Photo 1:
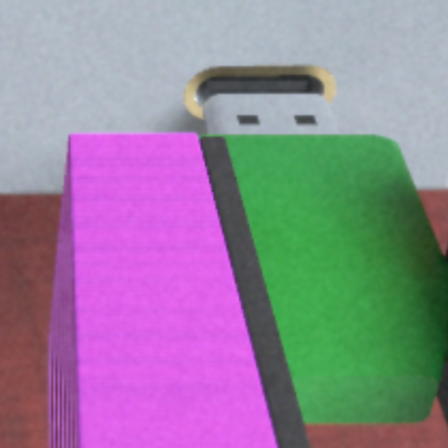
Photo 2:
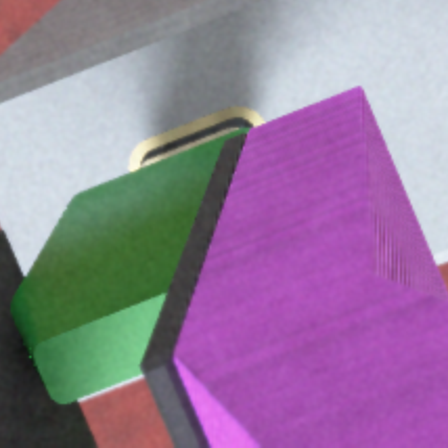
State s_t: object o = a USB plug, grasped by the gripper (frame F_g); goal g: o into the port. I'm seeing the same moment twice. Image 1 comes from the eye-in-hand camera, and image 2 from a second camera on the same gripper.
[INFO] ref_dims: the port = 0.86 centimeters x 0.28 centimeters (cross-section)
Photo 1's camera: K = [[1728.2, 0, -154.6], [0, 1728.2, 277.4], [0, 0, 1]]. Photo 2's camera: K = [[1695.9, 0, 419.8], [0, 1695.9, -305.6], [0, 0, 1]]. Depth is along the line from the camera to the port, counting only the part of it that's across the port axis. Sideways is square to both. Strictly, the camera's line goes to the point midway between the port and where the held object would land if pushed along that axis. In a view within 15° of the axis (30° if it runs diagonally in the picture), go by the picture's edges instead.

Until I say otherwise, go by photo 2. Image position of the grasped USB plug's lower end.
[194, 160]

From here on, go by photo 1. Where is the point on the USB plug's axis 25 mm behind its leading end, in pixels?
[345, 362]

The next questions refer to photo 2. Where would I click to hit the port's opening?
[199, 152]

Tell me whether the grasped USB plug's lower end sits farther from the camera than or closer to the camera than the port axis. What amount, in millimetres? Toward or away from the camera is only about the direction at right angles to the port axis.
0.0 mm

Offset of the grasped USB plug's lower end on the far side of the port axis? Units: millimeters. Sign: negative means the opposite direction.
0.0

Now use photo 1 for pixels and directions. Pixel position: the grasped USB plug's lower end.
[264, 107]

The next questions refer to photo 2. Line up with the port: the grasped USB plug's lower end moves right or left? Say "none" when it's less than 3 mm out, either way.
none

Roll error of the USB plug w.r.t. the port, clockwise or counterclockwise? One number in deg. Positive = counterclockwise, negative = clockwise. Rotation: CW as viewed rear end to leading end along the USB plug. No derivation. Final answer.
0

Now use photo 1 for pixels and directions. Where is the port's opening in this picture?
[259, 92]

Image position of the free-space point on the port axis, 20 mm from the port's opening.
[326, 291]

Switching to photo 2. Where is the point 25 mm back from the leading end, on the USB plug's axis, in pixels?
[126, 323]

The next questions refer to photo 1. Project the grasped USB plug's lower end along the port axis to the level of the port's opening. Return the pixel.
[259, 92]

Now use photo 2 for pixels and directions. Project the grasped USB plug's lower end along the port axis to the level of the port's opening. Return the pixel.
[198, 152]

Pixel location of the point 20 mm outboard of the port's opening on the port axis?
[138, 265]

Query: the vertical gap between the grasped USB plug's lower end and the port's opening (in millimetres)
1.7 mm

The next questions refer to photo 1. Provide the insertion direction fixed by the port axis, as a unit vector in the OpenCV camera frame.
[-0.01, -0.66, 0.75]
